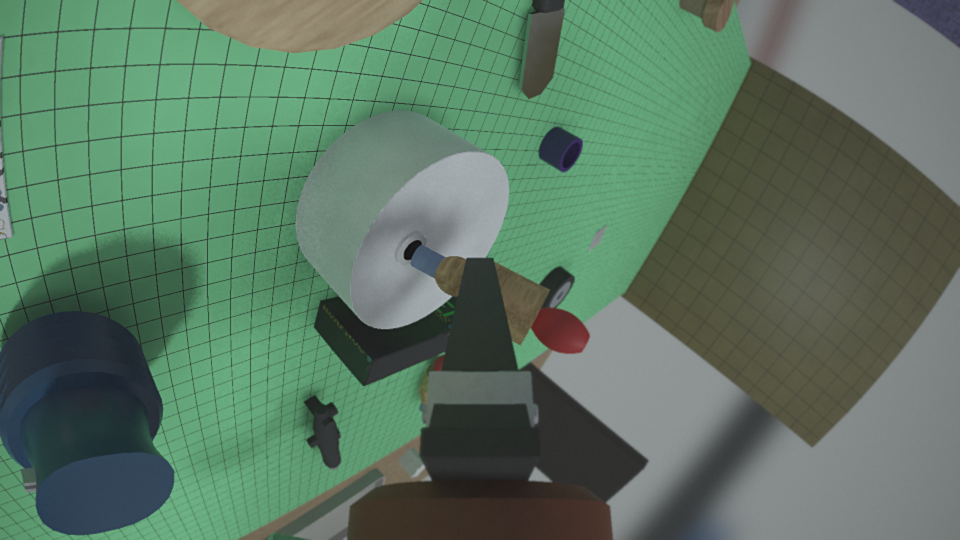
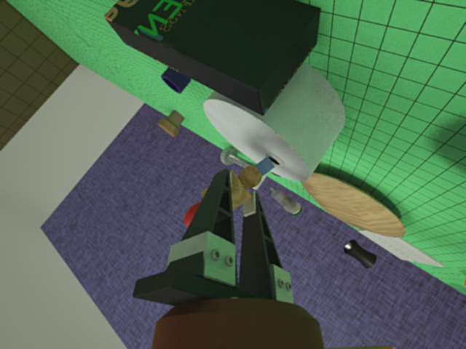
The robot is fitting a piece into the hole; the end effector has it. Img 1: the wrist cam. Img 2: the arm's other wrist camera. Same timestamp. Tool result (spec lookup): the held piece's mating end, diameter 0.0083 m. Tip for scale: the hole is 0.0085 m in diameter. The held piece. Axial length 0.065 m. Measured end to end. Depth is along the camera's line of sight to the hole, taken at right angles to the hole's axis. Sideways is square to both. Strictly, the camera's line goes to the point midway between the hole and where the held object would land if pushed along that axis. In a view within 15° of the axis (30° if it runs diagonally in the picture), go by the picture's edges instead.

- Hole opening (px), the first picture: (412, 250)
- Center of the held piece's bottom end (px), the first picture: (416, 255)
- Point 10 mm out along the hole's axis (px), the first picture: (431, 266)
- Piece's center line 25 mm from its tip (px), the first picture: (480, 289)
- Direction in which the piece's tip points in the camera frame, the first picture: [-0.88, -0.46, 0.14]
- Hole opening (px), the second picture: (273, 160)
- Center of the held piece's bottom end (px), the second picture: (271, 161)
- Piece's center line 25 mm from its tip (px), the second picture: (238, 185)
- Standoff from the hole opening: 2 mm
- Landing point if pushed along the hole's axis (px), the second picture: (272, 159)
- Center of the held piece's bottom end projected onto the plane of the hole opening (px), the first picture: (413, 252)

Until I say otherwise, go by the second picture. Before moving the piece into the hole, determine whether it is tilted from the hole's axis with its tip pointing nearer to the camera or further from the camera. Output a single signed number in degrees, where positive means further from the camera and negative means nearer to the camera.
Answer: -7.7

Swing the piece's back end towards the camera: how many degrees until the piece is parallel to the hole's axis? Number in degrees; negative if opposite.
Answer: 7.7

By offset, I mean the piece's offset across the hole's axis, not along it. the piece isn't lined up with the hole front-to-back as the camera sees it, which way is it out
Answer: forward, toward the camera

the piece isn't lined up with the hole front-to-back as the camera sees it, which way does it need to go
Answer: back, away from the camera

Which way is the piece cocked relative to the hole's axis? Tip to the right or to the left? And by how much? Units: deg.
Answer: 18.3 degrees right
